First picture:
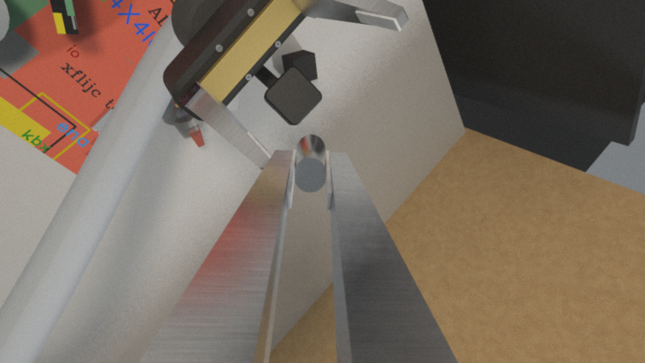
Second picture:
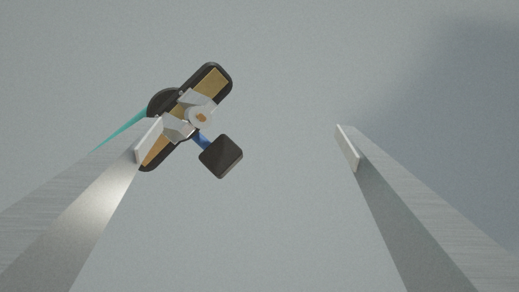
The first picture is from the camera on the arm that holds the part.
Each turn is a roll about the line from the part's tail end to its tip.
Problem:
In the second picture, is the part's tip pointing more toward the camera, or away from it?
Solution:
toward
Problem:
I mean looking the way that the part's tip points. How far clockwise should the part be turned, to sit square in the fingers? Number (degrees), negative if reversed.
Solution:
0
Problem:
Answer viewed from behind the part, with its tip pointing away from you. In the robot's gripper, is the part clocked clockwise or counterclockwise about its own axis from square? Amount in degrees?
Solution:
0°
